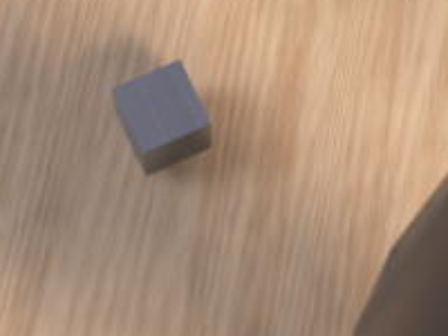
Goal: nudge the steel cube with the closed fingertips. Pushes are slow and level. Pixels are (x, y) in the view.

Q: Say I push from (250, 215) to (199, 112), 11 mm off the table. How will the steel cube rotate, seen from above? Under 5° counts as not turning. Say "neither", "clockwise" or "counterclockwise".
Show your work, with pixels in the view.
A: In the view, it goes mostly up.
The center of mass is at (162, 118).
The push's line passes right of the center of mass.
Pushing up, right of the center of mass, turns it counterclockwise.
Answer: counterclockwise
